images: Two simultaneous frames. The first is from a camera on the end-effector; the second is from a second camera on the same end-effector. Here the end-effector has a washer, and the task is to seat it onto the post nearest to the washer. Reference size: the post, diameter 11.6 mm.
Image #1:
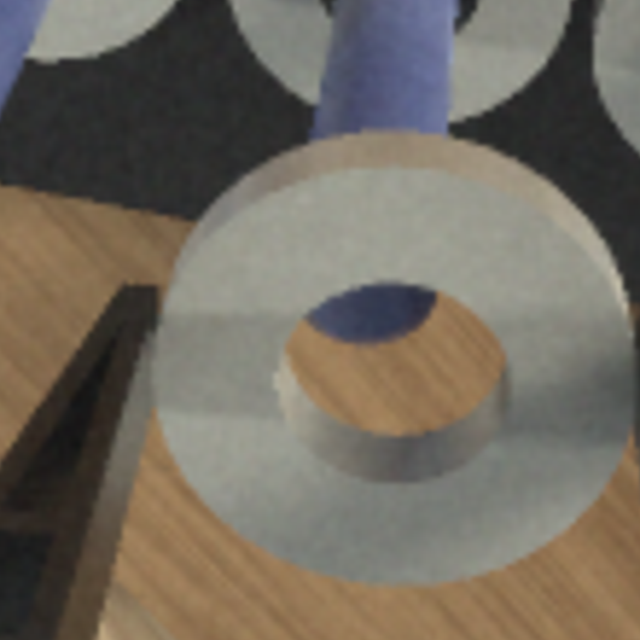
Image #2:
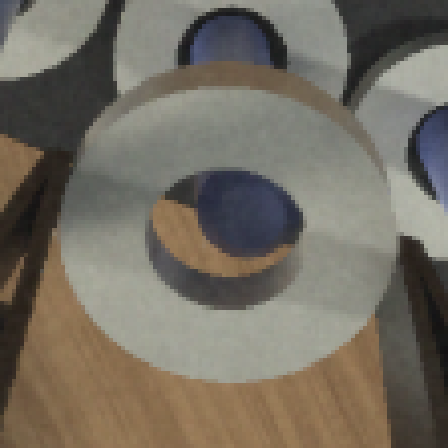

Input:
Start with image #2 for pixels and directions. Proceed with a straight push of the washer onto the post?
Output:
Not yet. Tilt the washer's tail end 4° right and 6° to the near side, pivoting on its leading end. Shift the washer 2 mm right and 2 mm to the far side. Then guide it straight on.
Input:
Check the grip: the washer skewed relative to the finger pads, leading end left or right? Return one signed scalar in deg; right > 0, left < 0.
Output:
0
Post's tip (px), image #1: (359, 301)
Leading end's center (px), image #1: (395, 339)
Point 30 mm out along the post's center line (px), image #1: (320, 620)
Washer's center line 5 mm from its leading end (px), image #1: (393, 378)
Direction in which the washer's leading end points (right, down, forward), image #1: [0.05, -0.32, 0.95]
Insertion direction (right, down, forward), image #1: [0.08, -0.43, 0.90]
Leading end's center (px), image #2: (228, 208)
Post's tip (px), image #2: (249, 217)
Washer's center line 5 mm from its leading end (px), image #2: (227, 235)
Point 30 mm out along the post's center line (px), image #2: (269, 379)
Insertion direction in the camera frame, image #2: [-0.01, -0.21, 0.98]
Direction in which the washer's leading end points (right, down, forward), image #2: [0.05, -0.32, 0.95]
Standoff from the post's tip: 2 mm
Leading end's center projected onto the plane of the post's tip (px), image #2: (227, 199)
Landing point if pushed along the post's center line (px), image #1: (397, 319)
